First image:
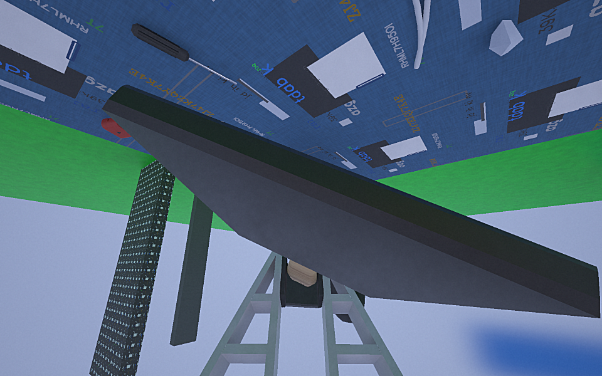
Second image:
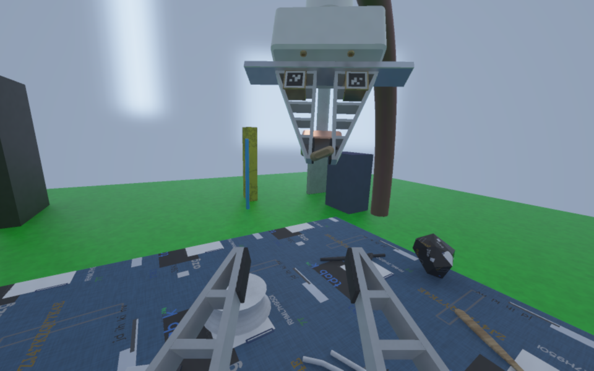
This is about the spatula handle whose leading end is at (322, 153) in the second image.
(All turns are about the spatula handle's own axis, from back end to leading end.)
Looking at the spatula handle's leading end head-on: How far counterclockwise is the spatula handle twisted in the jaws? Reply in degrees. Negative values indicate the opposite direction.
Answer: 24

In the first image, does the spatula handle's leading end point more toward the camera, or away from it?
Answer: Away

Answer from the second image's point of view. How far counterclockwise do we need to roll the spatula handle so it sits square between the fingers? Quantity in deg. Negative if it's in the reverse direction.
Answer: -24

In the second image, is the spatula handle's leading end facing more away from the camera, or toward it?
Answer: Toward

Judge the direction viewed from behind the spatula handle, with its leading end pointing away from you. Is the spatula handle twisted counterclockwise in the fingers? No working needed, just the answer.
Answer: No
